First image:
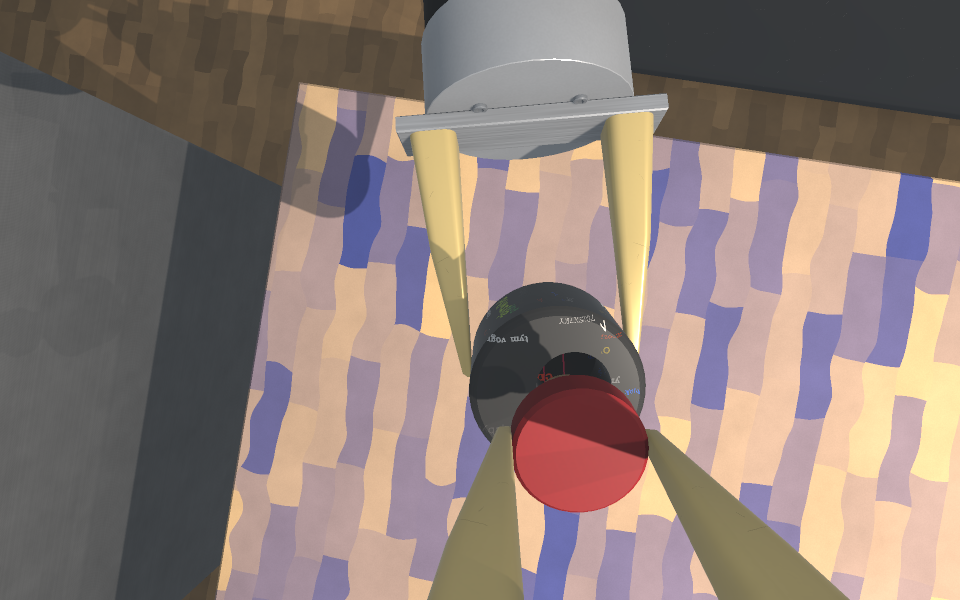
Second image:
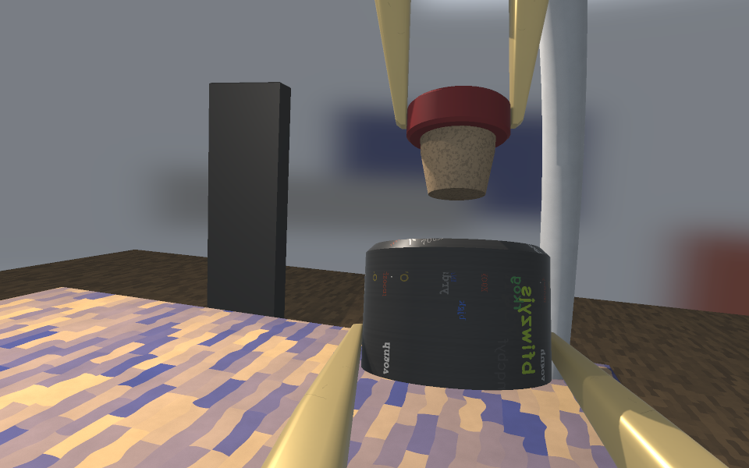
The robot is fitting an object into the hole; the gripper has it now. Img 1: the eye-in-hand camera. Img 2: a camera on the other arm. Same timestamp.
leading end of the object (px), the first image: (565, 403)
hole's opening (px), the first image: (573, 387)
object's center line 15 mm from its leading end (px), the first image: (573, 430)
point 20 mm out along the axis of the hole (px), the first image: (584, 418)
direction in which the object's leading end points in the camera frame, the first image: [0.02, -0.24, 0.97]
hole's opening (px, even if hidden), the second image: (439, 247)
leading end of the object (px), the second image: (456, 194)
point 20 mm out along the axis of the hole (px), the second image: (440, 180)
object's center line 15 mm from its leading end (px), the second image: (457, 144)
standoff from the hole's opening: 15.3 mm
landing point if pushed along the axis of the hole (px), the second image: (455, 247)
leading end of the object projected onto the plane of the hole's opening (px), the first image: (558, 381)

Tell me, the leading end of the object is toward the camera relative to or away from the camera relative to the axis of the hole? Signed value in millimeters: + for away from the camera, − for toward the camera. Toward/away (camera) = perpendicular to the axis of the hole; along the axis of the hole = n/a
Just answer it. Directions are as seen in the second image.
-1.7

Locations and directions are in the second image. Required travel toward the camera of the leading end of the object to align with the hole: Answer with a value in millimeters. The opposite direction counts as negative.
-1.7

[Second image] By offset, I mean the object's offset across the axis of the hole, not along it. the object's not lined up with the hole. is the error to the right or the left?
to the right

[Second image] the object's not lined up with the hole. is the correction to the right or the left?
to the left
